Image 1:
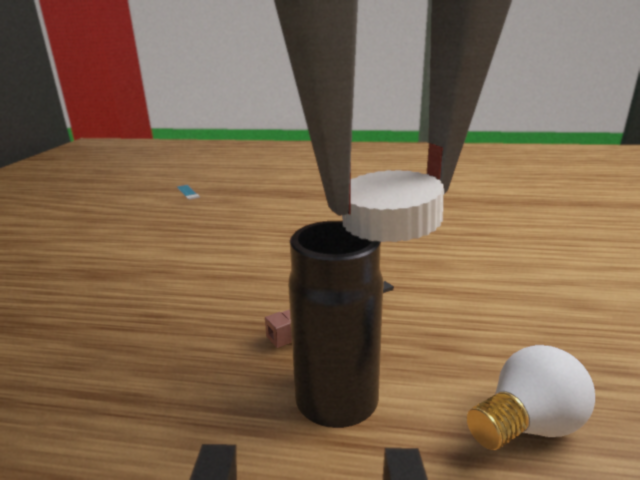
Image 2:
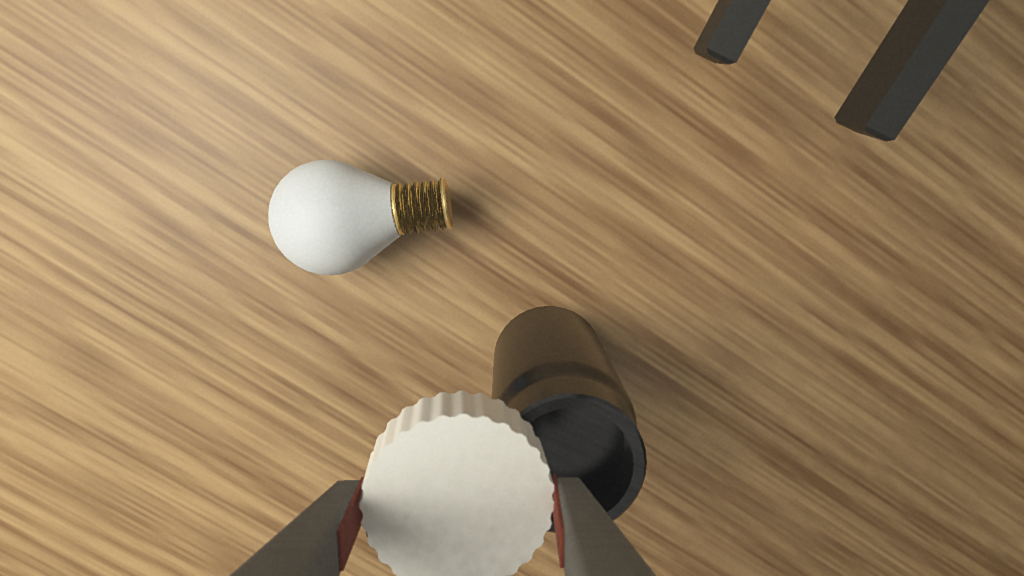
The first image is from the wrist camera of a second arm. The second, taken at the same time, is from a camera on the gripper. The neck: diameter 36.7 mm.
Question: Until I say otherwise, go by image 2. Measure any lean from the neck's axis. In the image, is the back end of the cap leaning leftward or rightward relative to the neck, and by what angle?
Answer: Rightward, 5°

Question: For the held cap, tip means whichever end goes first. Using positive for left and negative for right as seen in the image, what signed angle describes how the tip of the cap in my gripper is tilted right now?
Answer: 5°

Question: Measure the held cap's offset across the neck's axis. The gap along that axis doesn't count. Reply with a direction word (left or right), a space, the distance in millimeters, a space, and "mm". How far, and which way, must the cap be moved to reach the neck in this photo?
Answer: right 26.7 mm
